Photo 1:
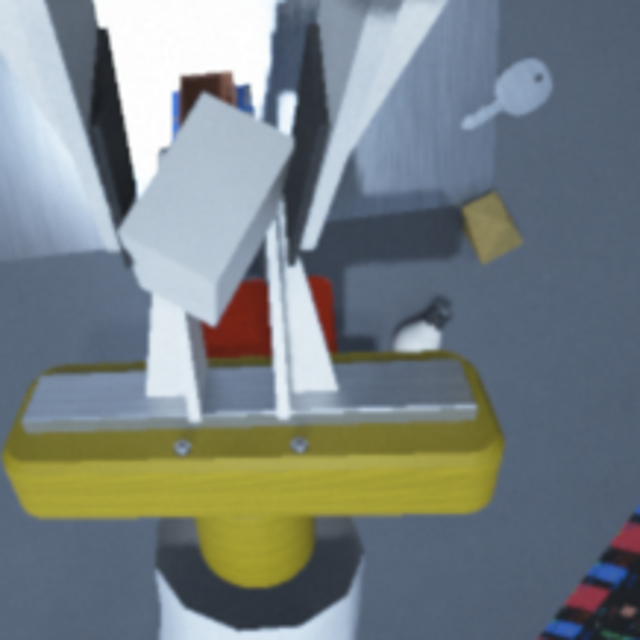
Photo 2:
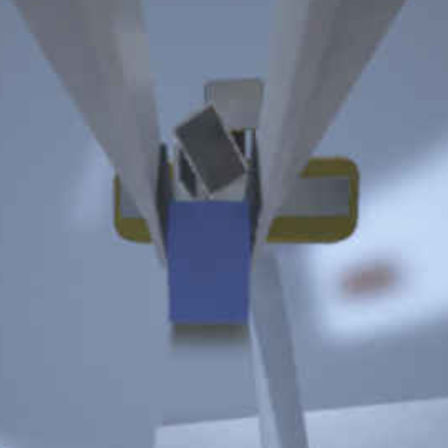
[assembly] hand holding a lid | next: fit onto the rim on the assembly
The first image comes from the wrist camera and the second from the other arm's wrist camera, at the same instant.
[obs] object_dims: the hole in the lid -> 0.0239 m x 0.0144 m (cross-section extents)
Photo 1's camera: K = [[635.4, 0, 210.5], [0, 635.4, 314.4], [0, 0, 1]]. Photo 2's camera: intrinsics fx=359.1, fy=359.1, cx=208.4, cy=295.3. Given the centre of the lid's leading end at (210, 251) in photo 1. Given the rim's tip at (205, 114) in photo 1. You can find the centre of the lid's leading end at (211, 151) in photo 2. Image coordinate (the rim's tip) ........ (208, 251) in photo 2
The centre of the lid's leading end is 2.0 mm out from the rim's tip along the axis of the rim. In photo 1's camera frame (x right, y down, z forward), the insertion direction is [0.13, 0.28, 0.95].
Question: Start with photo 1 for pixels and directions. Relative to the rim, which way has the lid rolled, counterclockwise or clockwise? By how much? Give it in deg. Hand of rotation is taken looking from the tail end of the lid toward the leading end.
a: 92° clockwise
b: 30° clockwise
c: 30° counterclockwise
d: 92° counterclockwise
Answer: b

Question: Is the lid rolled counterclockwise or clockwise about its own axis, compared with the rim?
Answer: Clockwise

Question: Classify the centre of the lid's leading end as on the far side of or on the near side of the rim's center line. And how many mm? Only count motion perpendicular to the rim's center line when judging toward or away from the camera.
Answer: 32.1 mm to the near side

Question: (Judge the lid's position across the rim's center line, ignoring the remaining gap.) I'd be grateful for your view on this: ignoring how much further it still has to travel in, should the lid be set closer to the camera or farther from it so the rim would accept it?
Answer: farther

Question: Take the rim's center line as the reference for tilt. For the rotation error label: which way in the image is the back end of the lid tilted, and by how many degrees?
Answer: Right, 6°

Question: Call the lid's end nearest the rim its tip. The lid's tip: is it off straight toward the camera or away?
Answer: Away, by 6°.

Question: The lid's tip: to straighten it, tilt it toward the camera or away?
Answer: Toward, by 6°.

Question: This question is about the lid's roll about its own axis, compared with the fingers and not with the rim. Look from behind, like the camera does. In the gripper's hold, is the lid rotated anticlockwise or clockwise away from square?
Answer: It's rotated clockwise by 29 degrees.

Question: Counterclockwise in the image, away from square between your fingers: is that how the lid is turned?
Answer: No
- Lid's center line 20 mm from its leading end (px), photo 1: (209, 214)
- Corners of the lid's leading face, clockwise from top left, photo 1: (205, 179), (277, 216), (214, 327), (141, 287)
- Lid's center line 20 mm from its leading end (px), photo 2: (217, 157)
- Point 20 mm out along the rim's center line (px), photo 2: (208, 247)
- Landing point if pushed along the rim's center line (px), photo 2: (211, 150)
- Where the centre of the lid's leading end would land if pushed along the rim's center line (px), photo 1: (211, 255)

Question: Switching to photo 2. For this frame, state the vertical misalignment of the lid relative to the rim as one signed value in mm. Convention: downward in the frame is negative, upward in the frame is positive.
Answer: +32.8 mm
